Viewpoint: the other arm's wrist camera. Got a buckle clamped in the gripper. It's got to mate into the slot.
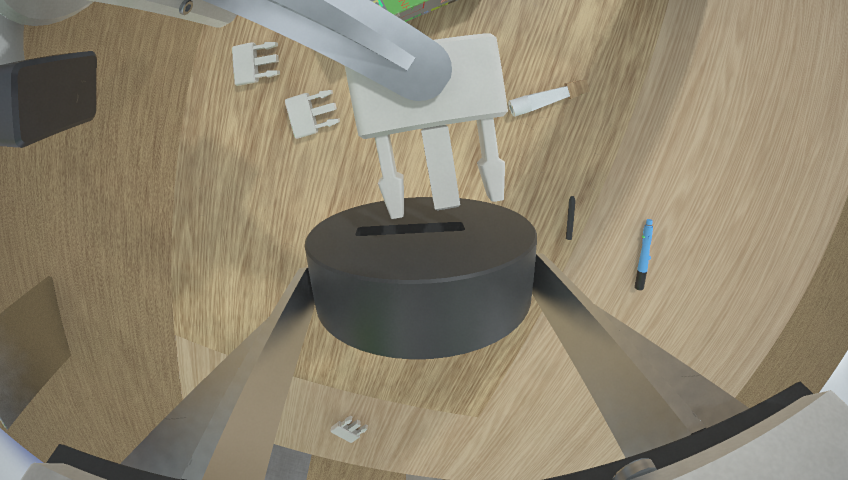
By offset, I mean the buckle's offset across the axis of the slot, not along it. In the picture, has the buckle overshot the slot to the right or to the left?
It has overshot to the right.

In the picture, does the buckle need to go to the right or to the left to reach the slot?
It needs to go to the left.

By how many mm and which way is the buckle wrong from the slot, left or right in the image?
9 mm right

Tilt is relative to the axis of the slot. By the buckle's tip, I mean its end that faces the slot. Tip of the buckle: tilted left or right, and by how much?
Right by 8°

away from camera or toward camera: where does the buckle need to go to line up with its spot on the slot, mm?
away from camera, 12 mm
